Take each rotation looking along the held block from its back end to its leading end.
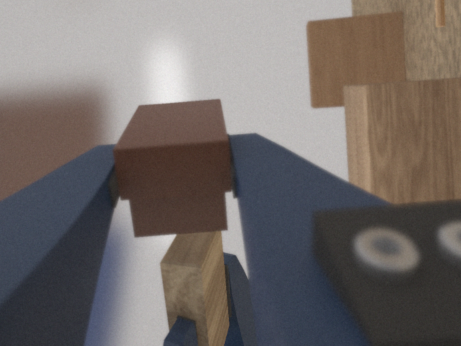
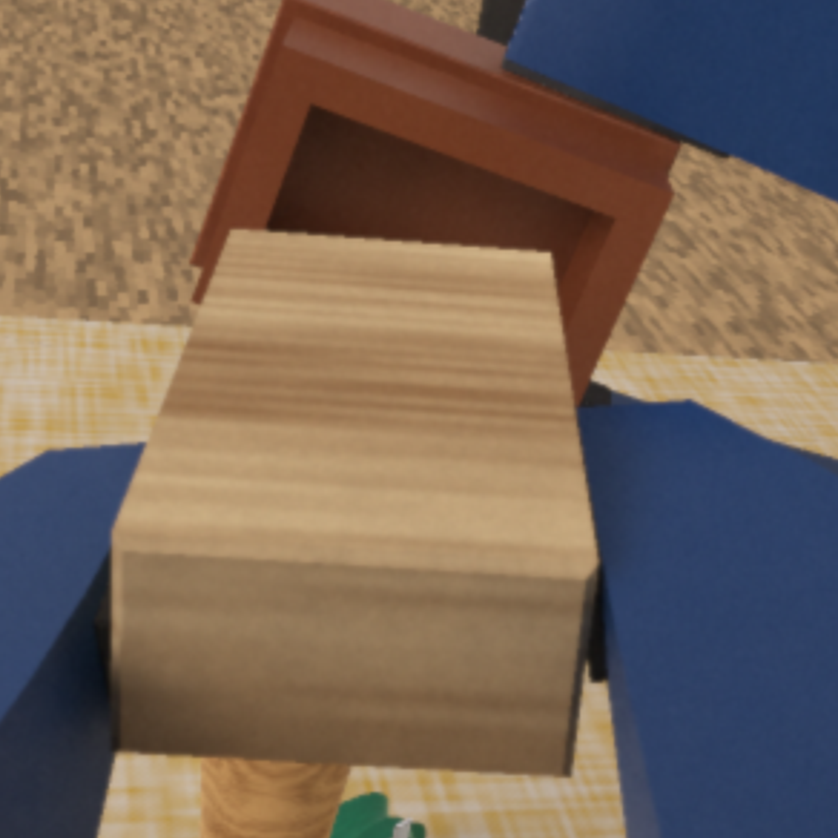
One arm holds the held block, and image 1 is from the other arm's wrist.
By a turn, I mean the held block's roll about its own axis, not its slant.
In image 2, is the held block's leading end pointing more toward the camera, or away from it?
Away

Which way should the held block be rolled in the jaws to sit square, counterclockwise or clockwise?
Counterclockwise
